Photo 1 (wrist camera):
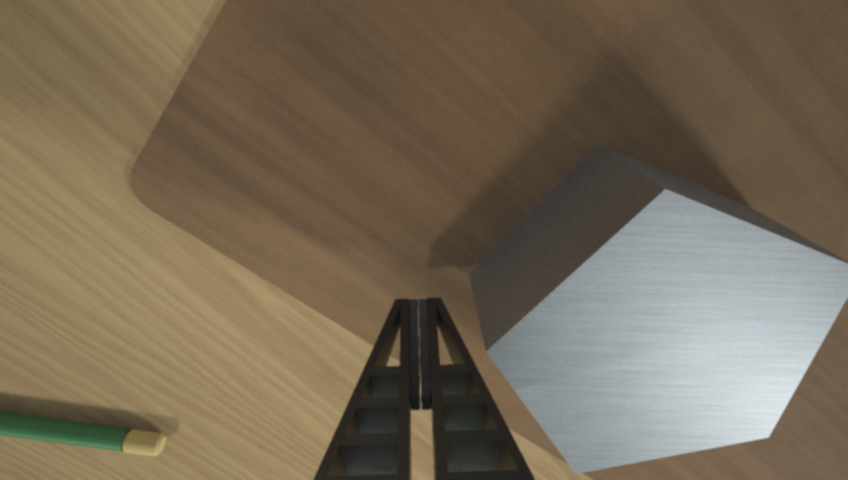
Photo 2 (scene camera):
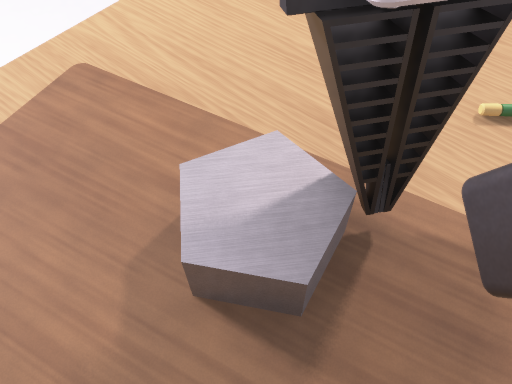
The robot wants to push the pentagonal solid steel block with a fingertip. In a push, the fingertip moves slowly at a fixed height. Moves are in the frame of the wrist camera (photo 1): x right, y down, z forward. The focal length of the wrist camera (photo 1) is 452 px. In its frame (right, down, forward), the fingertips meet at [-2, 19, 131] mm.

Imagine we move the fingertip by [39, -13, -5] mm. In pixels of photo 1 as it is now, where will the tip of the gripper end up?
[556, 261]

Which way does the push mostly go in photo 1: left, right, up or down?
right

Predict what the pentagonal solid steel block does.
It slides, and turns clockwise by about 20° (seen from above).
